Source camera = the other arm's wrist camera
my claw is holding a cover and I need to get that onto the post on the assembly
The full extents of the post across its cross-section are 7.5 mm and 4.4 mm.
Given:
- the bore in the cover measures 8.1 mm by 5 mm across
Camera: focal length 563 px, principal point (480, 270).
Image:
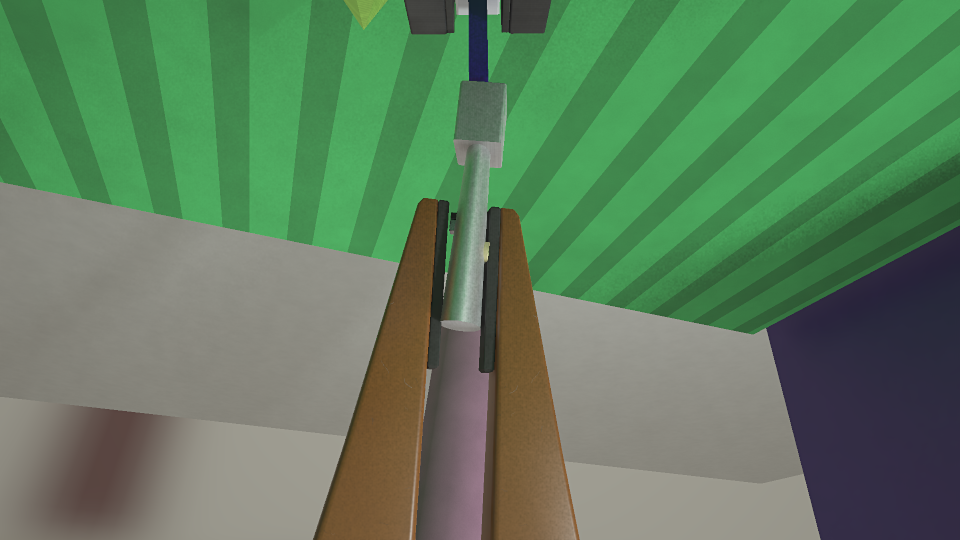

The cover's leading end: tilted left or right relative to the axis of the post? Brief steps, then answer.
Leading end at (484, 97)
50 mm back along its center line: (461, 312)
If it were straight, that would be at (487, 313)
The difference has a component of 26.5 px left
At about 4.81 px/mm, that's 26.5 / 4.81 = 5.5 mm
Its rear end leans asin(5.5 / 50) = 6° that way, so its leading end points right
Final answer: Right
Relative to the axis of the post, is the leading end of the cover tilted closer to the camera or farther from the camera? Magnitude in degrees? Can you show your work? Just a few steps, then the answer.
If it were straight, the cover would be seen about 59° from end-on
It's seen about 60° from end-on
Its rear end leans 60 - 59 = 1° farther from the camera, so its leading end points closer to the camera
Final answer: Closer, 1 deg
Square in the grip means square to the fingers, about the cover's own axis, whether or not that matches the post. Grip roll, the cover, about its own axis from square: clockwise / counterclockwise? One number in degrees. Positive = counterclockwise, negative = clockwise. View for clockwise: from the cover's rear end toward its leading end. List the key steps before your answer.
Across its leading end, its midline runs from (462, 95) to (507, 98)
Square in the fingers, that would run from (462, 92) to (506, 101)
So it's rolled about 15° counterclockwise
Final answer: +15
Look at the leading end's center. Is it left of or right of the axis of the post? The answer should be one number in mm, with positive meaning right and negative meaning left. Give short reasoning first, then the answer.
Leading end at (484, 97), post at (478, 86)
Gap along the axis ≈ 3.4 mm
Pushed straight on, it lands at (484, 83)
Its miss has a component of 5.9 px right
Scale that way ≈ 4.33 px/mm
Offset = 5.9 / 4.33 = 1.4 mm
Final answer: +1.4
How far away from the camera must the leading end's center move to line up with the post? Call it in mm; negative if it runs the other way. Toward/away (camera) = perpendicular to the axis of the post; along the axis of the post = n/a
+1.2
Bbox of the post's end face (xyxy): [468, 77, 488, 95]
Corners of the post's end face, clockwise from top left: (468, 77), (488, 77), (488, 95), (469, 95)
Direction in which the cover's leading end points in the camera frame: [0.10, -0.97, 0.22]
